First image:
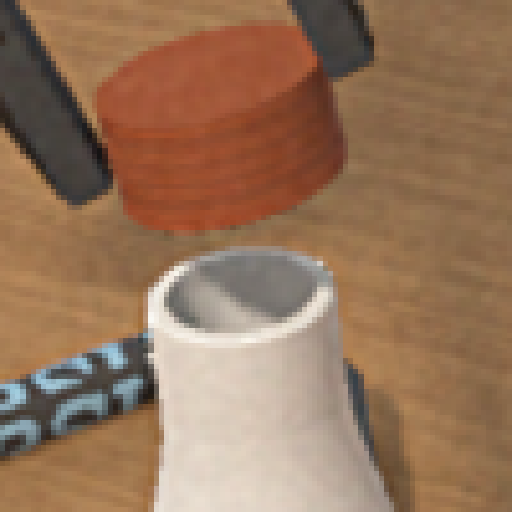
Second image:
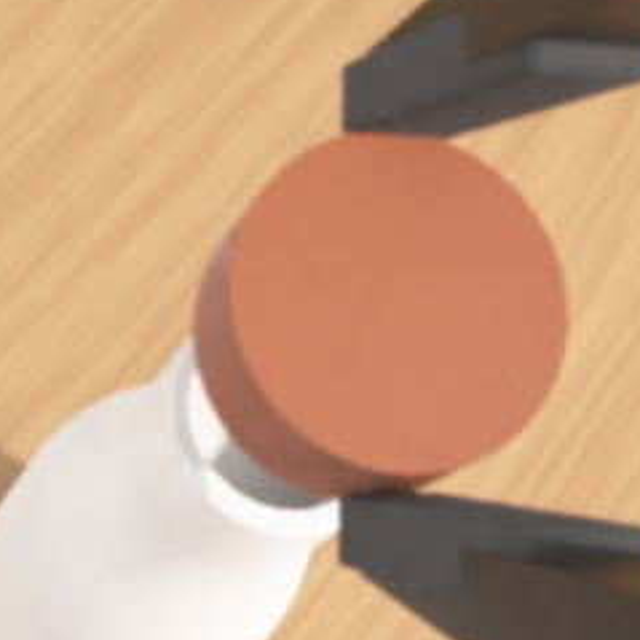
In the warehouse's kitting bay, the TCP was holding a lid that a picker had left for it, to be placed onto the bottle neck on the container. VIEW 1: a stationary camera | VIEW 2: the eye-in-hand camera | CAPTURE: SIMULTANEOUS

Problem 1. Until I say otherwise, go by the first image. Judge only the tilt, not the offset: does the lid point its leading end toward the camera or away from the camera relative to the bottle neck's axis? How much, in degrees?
Toward, 5 deg
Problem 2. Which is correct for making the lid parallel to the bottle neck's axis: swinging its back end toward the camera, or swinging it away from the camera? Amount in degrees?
Toward, 5 deg
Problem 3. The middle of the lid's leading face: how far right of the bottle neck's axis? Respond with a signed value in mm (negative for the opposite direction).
1.2
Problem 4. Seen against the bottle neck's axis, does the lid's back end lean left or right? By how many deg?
Left, 7 deg
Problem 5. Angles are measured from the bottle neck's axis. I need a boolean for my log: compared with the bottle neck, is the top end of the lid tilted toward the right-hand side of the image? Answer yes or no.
no
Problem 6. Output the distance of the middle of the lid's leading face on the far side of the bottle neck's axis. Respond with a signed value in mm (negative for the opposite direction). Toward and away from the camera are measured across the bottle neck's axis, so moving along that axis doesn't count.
-0.3
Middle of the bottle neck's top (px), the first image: [240, 292]
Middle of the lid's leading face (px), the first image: [236, 179]
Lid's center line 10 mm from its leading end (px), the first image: [215, 102]
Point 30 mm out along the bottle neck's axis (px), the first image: [211, 69]
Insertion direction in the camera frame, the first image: [0.09, 0.87, 0.49]
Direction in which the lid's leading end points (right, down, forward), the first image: [0.22, 0.88, 0.42]
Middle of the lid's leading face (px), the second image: [349, 341]
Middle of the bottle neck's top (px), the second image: [284, 414]
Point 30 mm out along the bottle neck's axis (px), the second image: [417, 286]
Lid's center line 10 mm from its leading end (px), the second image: [387, 310]
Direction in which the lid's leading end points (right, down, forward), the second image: [-0.22, 0.24, 0.95]
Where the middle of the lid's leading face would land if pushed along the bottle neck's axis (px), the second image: [286, 402]
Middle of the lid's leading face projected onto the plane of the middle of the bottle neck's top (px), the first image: [250, 292]
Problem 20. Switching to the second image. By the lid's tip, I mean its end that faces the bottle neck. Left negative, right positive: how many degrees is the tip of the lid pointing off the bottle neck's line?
4°
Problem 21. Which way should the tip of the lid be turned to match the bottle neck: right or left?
Left
